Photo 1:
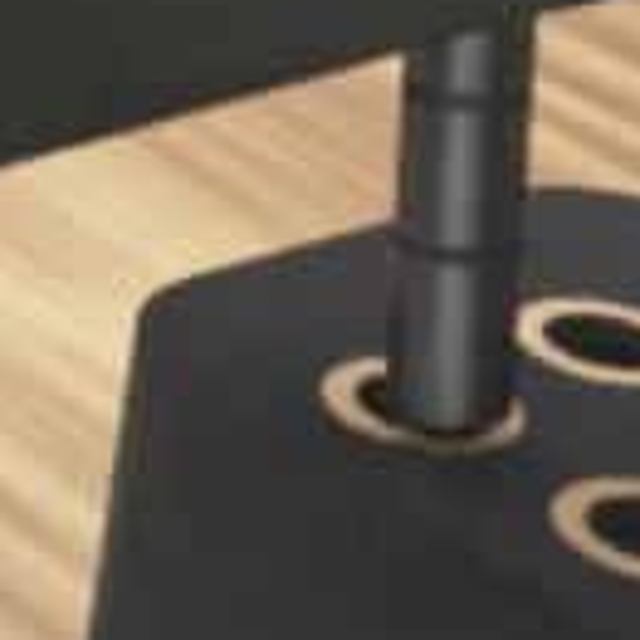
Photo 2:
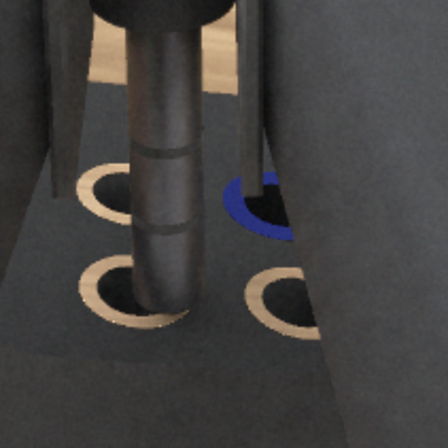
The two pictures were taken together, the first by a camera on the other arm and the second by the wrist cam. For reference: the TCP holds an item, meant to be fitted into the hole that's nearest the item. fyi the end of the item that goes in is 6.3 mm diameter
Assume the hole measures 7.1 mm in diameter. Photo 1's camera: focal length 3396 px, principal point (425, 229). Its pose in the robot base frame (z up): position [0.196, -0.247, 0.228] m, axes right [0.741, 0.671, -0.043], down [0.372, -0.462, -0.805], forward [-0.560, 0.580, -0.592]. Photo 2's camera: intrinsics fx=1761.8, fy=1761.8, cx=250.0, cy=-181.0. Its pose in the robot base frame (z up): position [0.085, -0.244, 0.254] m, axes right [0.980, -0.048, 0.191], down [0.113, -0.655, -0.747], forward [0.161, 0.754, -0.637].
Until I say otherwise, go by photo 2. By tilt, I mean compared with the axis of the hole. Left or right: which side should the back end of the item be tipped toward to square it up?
Right
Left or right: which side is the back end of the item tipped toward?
Left
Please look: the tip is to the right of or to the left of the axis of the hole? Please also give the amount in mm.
3.1 mm right
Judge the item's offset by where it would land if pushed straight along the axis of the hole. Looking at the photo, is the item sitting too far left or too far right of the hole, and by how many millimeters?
Too far right, 3.1 mm
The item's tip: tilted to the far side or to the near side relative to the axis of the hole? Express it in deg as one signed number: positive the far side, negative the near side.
1
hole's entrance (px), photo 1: (423, 404)
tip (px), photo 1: (447, 424)
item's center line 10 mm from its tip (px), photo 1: (459, 228)
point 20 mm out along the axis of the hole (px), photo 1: (495, 29)
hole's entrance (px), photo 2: (136, 290)
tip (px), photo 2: (169, 299)
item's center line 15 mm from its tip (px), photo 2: (166, 153)
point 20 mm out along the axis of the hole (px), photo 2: (169, 97)
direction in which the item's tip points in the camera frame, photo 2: [0.00, 0.93, 0.38]
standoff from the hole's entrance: 0.5 mm
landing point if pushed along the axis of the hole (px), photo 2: (168, 304)
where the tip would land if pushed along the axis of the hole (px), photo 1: (445, 434)
